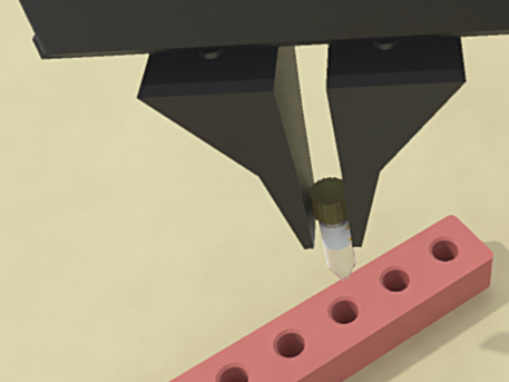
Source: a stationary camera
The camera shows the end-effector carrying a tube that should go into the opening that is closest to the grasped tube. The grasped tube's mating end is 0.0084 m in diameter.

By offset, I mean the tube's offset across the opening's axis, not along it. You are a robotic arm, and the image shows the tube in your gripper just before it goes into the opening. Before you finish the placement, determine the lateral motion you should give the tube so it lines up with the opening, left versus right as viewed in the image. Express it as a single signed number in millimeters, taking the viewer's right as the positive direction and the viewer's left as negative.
-1.5 mm
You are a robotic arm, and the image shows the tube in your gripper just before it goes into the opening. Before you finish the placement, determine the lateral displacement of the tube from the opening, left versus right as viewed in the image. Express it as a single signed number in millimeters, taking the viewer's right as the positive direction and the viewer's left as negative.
+1.5 mm
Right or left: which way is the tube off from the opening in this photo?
It's off to the right.
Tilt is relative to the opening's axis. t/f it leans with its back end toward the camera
false
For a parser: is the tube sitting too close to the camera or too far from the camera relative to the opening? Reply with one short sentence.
It is too close to the camera.
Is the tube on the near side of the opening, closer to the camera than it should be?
Yes
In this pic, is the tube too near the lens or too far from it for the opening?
Too near
